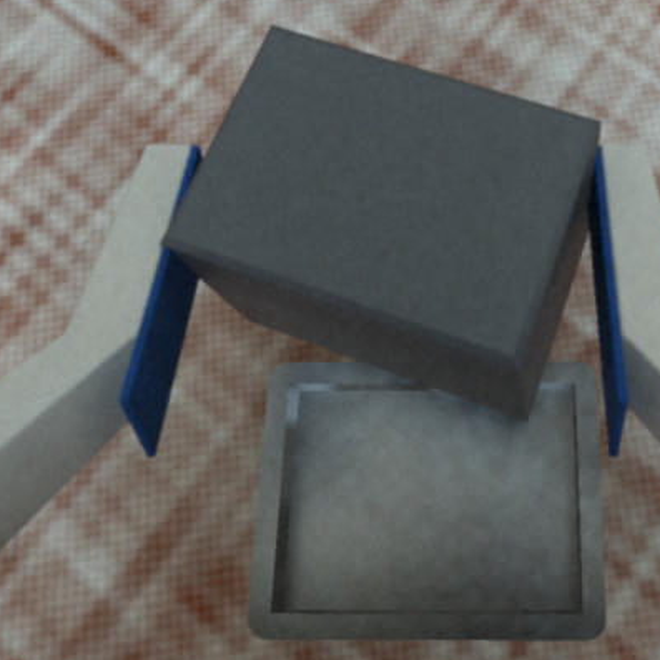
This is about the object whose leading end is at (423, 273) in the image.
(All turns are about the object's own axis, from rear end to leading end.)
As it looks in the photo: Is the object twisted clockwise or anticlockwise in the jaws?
Clockwise
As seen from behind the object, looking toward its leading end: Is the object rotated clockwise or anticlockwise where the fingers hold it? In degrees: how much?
20° clockwise
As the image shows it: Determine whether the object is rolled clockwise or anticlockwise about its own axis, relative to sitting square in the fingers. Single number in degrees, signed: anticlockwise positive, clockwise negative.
-20
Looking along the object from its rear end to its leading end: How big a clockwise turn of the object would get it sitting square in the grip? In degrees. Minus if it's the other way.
-20
